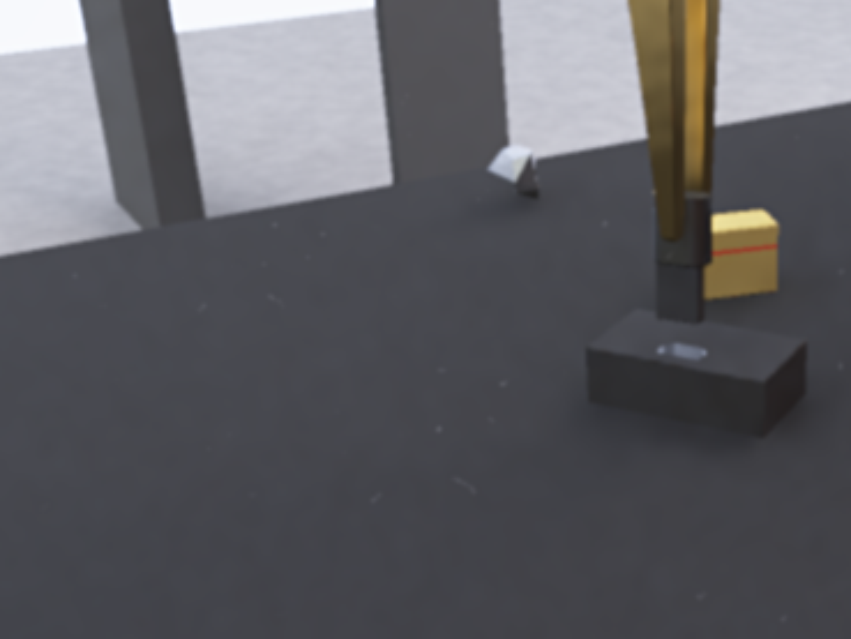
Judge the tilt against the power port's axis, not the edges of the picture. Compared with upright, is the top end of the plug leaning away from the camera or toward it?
away
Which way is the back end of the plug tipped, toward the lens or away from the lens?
Away from the lens
